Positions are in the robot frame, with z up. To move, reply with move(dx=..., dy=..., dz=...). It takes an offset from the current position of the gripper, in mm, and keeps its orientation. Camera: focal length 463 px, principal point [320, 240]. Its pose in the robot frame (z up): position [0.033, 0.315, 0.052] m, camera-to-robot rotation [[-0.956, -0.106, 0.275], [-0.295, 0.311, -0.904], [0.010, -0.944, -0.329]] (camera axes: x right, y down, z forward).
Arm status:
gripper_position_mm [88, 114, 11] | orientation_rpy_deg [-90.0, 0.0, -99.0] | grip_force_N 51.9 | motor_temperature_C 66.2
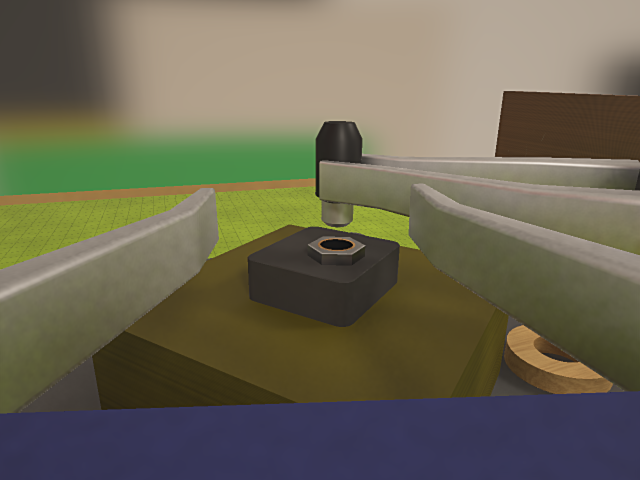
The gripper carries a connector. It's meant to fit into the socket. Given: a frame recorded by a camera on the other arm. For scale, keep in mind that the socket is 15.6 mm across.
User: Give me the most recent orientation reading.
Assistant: [-90.0, 0.0, -99.0]
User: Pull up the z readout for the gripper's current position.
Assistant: 11
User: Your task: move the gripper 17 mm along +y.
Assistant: move(dx=0, dy=17, dz=0)
